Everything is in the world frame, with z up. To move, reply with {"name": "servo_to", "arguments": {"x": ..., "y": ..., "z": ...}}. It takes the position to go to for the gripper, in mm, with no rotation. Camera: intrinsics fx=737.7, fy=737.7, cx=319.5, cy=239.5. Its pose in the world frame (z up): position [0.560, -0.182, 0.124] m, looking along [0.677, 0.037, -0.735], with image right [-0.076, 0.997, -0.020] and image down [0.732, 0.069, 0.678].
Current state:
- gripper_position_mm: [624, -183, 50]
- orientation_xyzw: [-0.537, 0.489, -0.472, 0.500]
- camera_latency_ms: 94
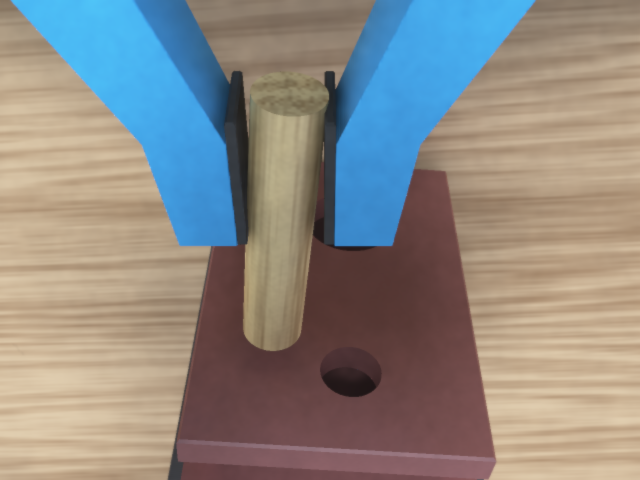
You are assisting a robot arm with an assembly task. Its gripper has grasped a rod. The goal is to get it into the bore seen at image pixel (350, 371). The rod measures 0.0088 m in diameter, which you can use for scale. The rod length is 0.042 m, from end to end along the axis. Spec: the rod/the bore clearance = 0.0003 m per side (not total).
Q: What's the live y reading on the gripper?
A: -183 mm
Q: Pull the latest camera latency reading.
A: 94 ms
